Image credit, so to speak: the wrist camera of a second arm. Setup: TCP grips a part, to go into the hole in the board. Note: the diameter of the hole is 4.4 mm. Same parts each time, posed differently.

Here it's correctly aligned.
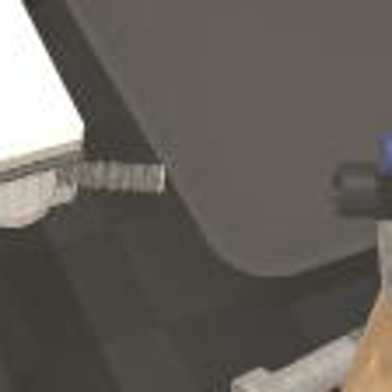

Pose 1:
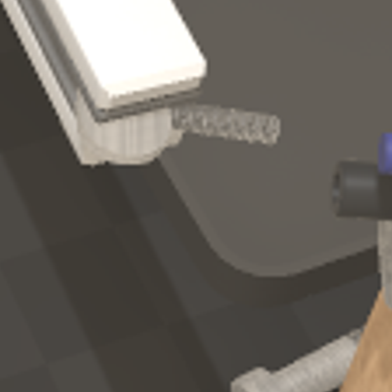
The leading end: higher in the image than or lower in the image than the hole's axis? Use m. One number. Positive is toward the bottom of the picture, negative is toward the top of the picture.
-0.0072
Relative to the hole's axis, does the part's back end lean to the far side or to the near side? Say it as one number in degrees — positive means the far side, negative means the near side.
-7
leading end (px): (274, 130)
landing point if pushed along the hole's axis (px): (341, 134)
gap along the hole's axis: 0.0087 m

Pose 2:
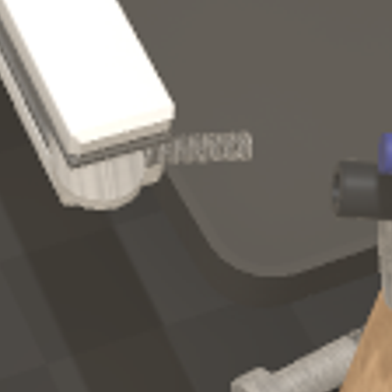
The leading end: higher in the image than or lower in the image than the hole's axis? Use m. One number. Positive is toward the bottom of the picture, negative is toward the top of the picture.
-0.0051
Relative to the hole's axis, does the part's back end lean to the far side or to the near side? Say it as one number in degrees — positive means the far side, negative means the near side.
-4
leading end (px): (247, 145)
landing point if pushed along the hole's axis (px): (333, 150)
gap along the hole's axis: 0.0114 m

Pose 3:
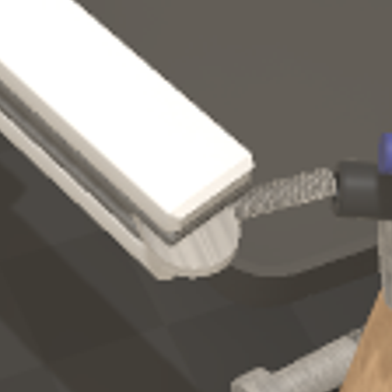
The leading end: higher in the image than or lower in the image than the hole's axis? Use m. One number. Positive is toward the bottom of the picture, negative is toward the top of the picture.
-0.0009
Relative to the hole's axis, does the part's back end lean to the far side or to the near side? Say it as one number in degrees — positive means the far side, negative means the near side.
-10
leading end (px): (329, 181)
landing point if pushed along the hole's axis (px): (335, 182)
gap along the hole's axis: 0.0008 m

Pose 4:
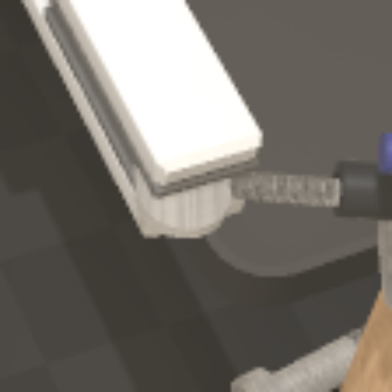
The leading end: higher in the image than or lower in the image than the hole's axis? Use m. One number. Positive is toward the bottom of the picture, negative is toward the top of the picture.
0.0005
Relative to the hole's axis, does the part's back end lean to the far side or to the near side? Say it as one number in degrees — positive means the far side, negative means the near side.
-2
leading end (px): (337, 192)
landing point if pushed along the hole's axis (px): (339, 193)
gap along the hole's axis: 0.0002 m

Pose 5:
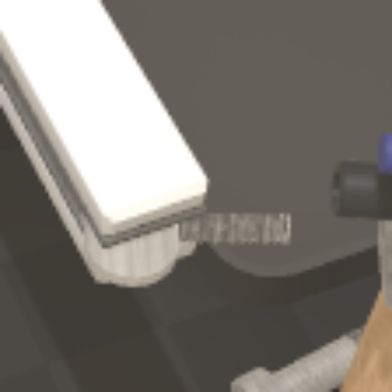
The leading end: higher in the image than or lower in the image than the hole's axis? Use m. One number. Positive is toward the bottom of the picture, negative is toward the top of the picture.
0.0056
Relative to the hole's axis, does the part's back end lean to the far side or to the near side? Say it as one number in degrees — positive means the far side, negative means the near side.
0
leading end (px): (288, 228)
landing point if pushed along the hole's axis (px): (339, 231)
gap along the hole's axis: 0.0066 m

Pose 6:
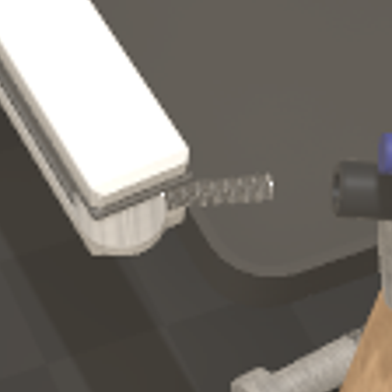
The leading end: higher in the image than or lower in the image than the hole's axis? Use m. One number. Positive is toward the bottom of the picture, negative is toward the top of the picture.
0.0003
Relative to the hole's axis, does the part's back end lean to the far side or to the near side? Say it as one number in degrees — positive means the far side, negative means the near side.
4
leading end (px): (270, 187)
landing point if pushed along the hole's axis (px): (325, 190)
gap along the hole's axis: 0.0074 m

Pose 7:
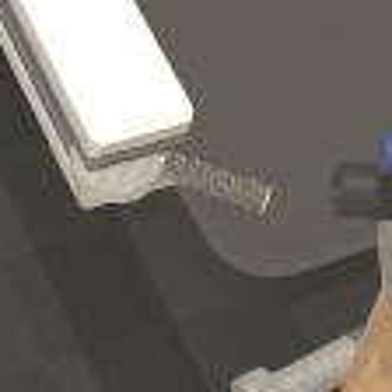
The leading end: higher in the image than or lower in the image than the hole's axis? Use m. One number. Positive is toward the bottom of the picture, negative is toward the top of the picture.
0.0021
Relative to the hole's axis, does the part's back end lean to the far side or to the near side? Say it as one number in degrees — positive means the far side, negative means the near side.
13
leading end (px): (268, 200)
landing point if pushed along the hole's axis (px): (338, 204)
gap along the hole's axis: 0.0091 m
